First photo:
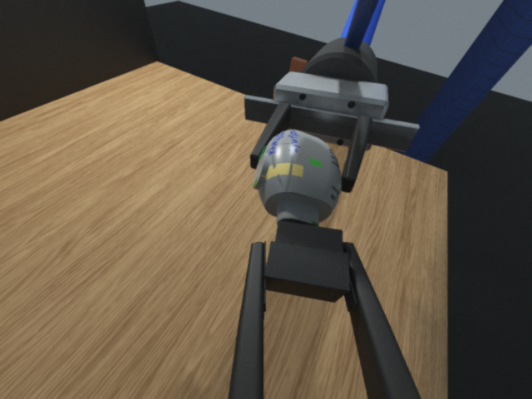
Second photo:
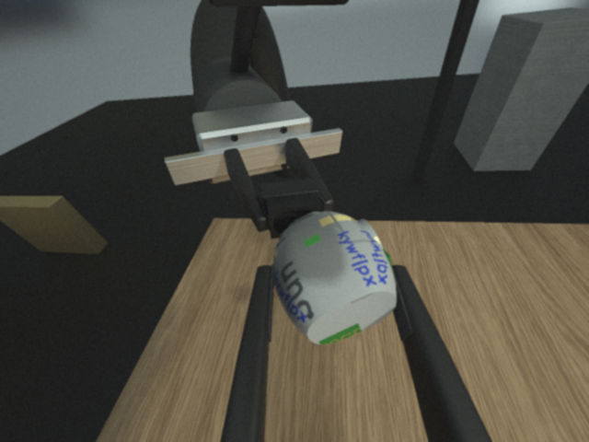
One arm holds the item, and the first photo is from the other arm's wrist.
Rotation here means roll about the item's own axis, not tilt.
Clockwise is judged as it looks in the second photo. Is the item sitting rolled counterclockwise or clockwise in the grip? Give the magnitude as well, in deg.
21.8 degrees counterclockwise
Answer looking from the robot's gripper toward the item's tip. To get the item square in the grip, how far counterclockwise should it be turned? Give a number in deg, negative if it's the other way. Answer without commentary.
-21.8
